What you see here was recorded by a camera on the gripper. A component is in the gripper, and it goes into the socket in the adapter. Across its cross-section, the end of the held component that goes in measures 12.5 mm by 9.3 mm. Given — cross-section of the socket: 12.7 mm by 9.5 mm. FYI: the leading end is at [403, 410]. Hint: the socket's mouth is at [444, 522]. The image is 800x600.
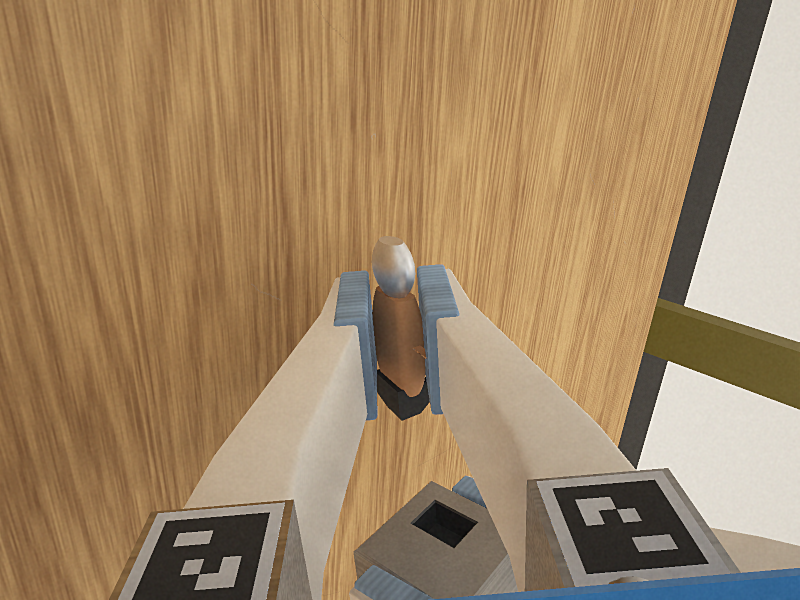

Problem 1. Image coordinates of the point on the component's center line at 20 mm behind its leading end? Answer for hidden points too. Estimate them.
[398, 342]
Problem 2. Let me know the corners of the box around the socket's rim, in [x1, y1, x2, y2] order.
[412, 501, 475, 546]
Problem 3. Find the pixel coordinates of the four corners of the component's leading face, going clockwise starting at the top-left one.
[387, 407], [405, 400], [420, 413], [401, 421]
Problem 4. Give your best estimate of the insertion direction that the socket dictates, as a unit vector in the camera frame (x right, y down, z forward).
[0.07, 0.91, 0.40]
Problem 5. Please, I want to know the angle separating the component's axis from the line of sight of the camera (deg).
55.6
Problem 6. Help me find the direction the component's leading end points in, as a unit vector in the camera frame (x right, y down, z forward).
[0.07, 0.91, 0.40]
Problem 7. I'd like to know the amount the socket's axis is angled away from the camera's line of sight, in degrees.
45.6
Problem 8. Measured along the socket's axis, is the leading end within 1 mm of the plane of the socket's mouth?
no
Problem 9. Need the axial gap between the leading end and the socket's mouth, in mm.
23
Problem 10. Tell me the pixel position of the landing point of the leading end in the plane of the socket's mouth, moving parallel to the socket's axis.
[409, 479]
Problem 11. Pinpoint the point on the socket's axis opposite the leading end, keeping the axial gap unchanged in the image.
[439, 448]
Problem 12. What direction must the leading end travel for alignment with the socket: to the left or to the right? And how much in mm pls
8 mm right
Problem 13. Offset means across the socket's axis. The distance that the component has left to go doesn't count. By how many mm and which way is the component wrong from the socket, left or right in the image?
8 mm left
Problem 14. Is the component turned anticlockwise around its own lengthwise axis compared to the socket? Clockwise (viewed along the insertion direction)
no
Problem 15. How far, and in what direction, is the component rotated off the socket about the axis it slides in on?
19.6 degrees clockwise
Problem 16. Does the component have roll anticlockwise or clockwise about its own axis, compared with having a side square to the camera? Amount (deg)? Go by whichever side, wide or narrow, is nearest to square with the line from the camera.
27.9° anticlockwise
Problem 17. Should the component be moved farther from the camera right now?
No
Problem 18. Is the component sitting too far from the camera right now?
Yes
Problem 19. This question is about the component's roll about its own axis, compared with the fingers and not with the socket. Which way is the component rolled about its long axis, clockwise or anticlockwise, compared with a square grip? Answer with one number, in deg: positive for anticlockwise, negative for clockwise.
27.7
